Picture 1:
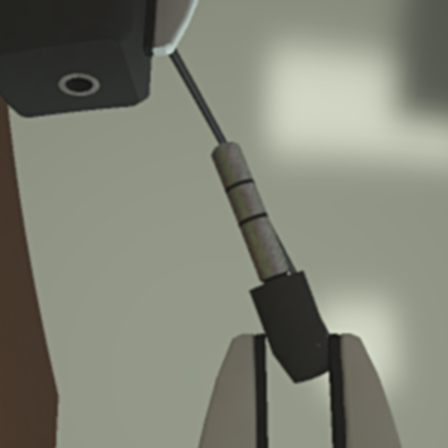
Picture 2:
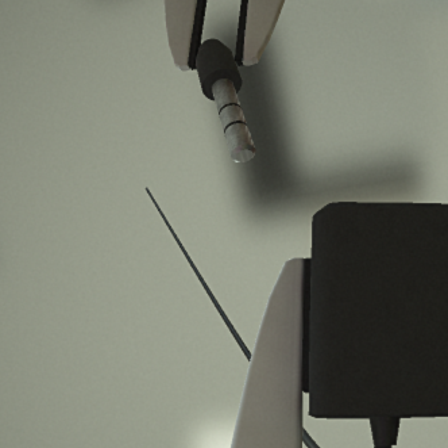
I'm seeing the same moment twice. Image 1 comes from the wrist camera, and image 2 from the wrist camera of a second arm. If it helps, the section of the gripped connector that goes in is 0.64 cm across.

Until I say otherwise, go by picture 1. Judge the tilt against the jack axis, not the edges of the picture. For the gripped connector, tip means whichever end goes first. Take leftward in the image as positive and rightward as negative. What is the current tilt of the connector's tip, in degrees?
21°
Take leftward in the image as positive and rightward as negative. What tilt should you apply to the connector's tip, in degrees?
-21°
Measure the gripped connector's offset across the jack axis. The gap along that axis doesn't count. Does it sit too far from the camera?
No.
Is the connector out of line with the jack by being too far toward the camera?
Yes
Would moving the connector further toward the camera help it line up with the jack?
No
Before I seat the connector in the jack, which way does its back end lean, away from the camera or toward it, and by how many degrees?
Away from the camera, by 4 degrees.
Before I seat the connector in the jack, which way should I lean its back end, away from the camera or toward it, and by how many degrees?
Toward the camera, by 4 degrees.
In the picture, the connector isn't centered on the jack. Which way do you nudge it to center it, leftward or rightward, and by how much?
Leftward, 32.1 mm
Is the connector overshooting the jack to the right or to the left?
right
